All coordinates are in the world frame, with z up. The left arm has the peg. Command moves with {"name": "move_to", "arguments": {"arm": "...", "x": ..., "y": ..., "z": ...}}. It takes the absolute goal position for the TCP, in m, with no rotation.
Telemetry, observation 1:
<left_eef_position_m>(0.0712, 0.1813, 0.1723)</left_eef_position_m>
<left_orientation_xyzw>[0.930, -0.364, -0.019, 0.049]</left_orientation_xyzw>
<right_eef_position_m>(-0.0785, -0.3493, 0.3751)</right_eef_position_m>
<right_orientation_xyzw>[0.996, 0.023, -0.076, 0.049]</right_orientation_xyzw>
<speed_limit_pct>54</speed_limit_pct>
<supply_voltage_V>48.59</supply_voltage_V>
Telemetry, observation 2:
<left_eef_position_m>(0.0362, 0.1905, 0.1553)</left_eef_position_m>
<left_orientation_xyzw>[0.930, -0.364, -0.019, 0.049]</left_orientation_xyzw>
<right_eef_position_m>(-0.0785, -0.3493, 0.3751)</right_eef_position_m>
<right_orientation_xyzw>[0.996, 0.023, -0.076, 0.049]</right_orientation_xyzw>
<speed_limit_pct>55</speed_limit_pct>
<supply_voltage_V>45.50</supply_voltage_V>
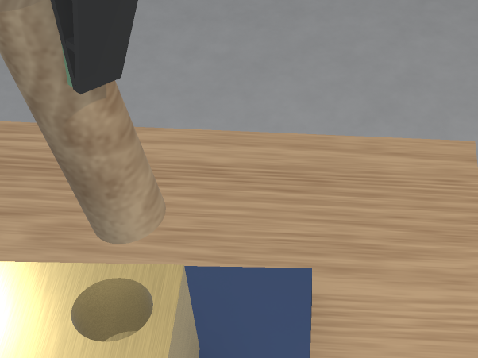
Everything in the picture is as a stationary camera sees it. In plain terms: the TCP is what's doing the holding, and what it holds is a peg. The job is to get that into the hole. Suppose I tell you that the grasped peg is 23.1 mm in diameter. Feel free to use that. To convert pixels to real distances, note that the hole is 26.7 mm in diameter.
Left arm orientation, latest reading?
[0.930, -0.364, -0.019, 0.049]

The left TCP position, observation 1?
(0.0712, 0.1813, 0.1723)

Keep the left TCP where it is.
{"name": "move_to", "arguments": {"arm": "left", "x": 0.0362, "y": 0.1905, "z": 0.1553}}

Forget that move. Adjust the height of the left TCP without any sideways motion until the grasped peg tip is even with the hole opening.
{"name": "move_to", "arguments": {"arm": "left", "x": 0.0362, "y": 0.1905, "z": 0.1227}}
